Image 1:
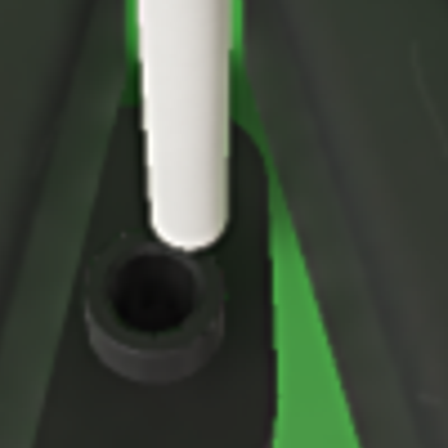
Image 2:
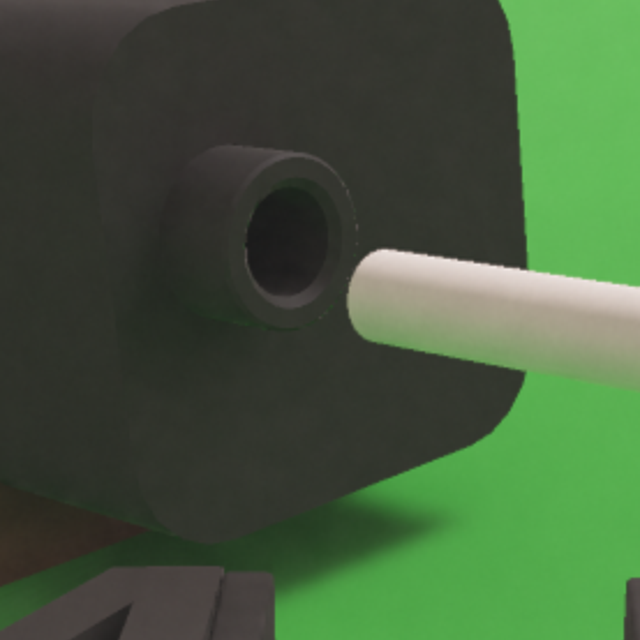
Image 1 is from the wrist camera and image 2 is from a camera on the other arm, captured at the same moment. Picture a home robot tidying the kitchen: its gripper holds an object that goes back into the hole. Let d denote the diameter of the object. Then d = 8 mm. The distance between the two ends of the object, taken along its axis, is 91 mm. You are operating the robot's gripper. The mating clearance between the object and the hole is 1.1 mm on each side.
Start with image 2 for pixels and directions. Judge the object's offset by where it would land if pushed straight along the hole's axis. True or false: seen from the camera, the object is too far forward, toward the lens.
True

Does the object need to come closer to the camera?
No.

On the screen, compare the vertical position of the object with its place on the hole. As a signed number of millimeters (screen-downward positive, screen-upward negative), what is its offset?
+3 mm
